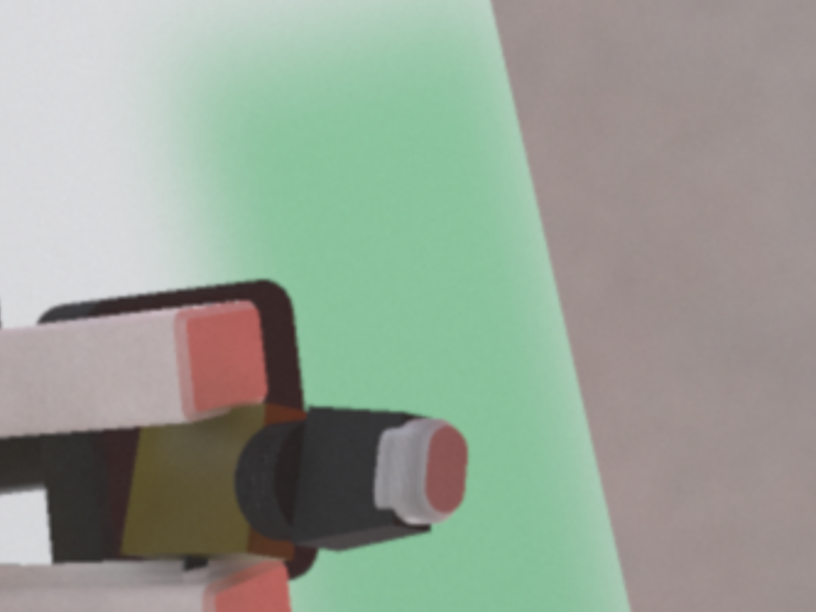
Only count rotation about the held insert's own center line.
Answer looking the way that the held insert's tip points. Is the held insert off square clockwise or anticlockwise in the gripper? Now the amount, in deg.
anticlockwise, 19°
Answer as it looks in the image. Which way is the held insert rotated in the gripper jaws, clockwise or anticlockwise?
clockwise
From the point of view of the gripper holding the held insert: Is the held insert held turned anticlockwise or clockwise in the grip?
anticlockwise
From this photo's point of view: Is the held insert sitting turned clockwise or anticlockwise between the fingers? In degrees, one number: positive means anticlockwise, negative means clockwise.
-19
